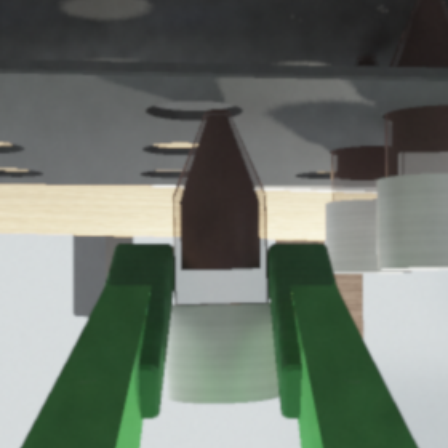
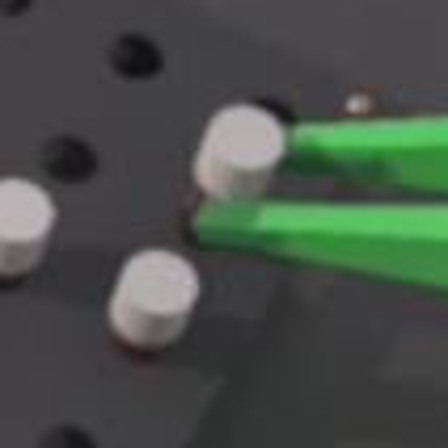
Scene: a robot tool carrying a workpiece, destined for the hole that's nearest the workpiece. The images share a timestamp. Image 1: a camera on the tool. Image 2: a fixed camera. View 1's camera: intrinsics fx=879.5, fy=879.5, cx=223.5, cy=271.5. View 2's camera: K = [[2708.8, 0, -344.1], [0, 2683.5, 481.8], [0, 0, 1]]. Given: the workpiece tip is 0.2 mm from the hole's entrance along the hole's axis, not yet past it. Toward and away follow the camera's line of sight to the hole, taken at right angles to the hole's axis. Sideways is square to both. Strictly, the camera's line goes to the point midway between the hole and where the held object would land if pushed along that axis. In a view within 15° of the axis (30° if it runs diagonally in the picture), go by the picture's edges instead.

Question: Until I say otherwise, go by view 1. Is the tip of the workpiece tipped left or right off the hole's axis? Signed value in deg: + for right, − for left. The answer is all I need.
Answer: -1
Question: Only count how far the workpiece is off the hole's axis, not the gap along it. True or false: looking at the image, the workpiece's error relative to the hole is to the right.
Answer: True
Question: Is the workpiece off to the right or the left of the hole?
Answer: It's off to the right.
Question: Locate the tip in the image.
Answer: (217, 111)
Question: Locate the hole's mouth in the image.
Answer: (194, 111)
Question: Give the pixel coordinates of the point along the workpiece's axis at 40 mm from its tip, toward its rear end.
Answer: (223, 384)
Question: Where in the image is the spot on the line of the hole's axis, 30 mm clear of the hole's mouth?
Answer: (195, 314)
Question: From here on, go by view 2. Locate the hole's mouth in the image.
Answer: (206, 226)
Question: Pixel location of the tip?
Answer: (206, 238)
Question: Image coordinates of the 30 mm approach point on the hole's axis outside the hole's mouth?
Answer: (235, 153)
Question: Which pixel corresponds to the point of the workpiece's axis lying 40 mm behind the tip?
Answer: (244, 142)
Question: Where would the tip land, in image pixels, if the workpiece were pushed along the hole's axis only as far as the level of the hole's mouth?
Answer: (206, 239)
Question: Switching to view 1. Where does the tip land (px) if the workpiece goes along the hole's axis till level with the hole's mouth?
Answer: (217, 109)
